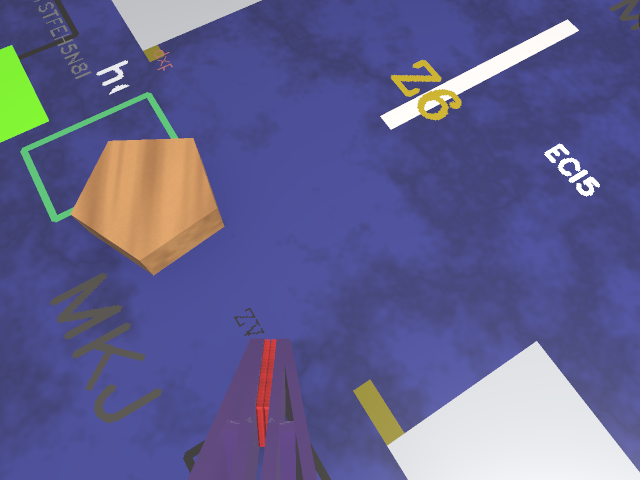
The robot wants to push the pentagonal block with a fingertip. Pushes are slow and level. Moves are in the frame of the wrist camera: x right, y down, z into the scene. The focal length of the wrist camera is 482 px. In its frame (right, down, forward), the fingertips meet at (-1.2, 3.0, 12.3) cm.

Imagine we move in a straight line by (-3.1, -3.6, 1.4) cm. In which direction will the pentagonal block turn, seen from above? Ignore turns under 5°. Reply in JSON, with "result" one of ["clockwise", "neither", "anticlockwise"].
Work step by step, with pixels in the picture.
The push goes from (271, 357) to (168, 219).
In the picture, it goes mostly up.
The center of mass is at (152, 200).
The push's line passes through the center of mass.
Pushing up, through the center of mass, slides it with almost no turn.
Answer: {"result": "neither"}
